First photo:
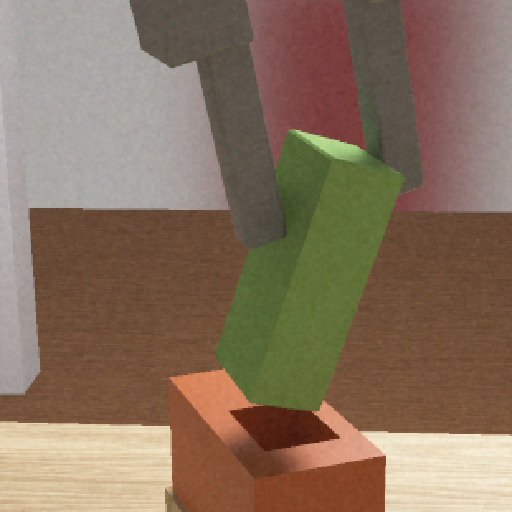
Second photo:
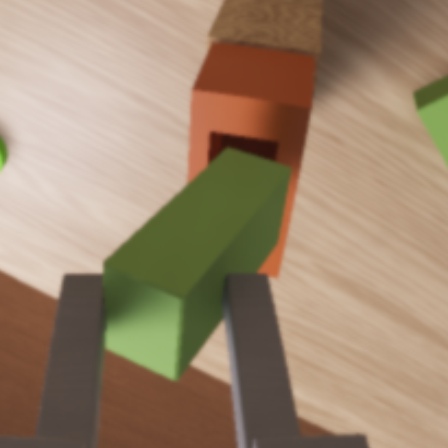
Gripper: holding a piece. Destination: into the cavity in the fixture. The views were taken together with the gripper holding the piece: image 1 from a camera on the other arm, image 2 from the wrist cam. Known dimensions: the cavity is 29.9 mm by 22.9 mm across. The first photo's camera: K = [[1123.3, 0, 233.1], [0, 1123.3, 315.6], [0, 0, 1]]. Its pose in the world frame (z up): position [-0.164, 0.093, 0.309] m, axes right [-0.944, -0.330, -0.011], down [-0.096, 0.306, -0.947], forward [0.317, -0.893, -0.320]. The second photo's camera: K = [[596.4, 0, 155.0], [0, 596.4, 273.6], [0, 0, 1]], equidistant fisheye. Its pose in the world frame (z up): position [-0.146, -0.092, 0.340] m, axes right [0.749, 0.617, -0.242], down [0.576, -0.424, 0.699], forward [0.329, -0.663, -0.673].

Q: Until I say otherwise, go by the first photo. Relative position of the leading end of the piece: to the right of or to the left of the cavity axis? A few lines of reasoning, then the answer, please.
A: Tip at (264, 385), cavity at (282, 424)
Gap along the axis ≈ 13.9 mm
Pushed straight in, it lands at (264, 430)
Its miss has a component of 17.9 px left
Scale that way ≈ 3.5 px/mm
Offset = 17.9 / 3.5 = 5.1 mm
=> left
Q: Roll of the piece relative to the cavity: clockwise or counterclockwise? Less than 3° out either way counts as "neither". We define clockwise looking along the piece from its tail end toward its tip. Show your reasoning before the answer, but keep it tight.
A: Across its tip, its midline runs from (232, 380) to (295, 389)
Matched to the cavity, that would run from (232, 380) to (296, 389)
So it's rolled about 1° counterclockwise
=> neither
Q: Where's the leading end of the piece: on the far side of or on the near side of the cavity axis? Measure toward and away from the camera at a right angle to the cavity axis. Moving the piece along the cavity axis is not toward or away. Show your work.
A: The first photo: tip at (264, 385), cavity at (282, 424)
The second photo: tip at (254, 195), cavity at (240, 172)
Let g be the gap along the axis, d the offset away from the first photo's camera, and s the offset to the right in the first photo
s ≈ -5.1 mm
In the first photo it looks 10.9 mm out along the axis: 0.91 g + 0.41 d = 10.9
In the second photo it looks 5.9 mm out along the axis: 0.59 g + 0.77 d - 0.23 s = 5.9
Solving: g = 14.1 mm, d = -4.6 mm
=> near side
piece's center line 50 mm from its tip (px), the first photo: (322, 218)
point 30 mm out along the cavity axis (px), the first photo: (283, 325)
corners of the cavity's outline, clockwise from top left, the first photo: (227, 410), (299, 399), (341, 438), (264, 451)
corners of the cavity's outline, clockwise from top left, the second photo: (209, 130), (279, 141), (267, 212), (204, 201)
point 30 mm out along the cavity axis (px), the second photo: (226, 229)
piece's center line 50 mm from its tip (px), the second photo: (178, 282)
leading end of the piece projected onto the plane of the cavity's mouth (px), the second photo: (259, 170)
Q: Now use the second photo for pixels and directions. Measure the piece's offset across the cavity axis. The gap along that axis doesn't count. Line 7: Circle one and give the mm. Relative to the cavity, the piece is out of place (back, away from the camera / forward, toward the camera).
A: Forward, toward the camera, 2.7 mm
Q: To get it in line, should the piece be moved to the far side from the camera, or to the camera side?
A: To the far side from the camera, 2.7 mm.
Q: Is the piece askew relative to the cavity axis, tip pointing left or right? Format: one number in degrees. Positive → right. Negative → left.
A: 17
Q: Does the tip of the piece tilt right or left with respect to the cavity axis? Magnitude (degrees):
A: right, 17°
